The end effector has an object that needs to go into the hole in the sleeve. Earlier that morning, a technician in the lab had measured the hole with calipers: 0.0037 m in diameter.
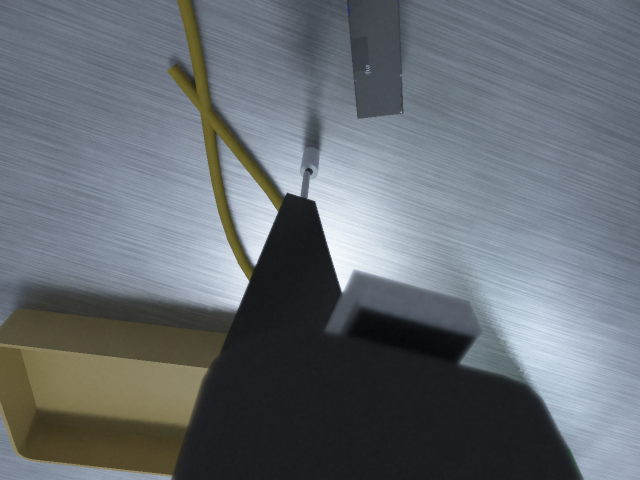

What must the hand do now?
Swing the object's back end 2.1 degrees closer to the camera, pivoting on its leading end. Move the object 0.8 mm right. Then push it straight in.
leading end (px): [306, 173]
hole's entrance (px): [308, 171]
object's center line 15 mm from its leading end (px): [304, 189]
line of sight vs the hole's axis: 23.4 degrees
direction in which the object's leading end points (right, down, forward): [0.03, -0.55, 0.83]
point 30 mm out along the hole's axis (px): [304, 201]
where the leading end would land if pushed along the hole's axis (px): [307, 172]
